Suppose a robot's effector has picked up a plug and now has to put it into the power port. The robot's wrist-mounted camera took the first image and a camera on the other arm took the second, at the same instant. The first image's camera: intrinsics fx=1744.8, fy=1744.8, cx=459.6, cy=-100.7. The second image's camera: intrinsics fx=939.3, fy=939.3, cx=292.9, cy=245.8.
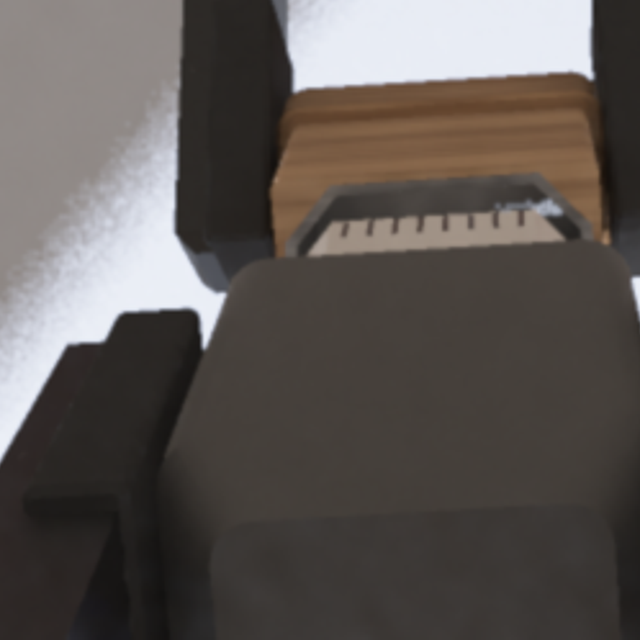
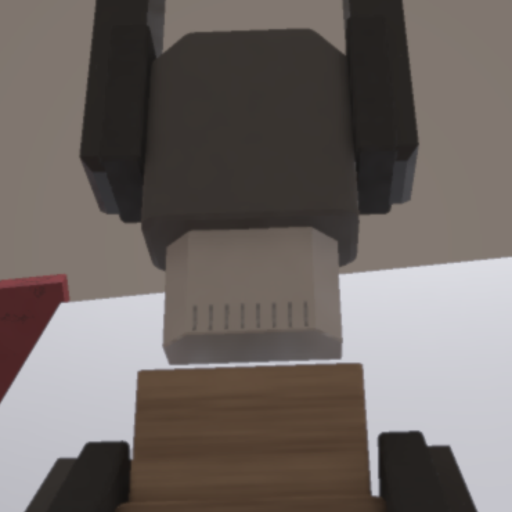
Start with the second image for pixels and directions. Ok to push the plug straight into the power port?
Yes. It's lined up and straight, so slide it straight in.
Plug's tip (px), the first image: [438, 274]
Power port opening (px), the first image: [439, 250]
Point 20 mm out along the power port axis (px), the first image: [433, 348]
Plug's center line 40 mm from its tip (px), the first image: [422, 527]
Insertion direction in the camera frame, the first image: [0.01, -0.15, 0.99]
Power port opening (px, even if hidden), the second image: [253, 387]
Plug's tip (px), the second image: [252, 348]
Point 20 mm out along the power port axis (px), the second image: [252, 249]
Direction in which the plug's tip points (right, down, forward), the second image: [0.03, 0.87, -0.50]
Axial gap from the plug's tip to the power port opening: 5 mm
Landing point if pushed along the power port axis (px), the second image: [253, 387]
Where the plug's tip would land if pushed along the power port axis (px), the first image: [439, 250]
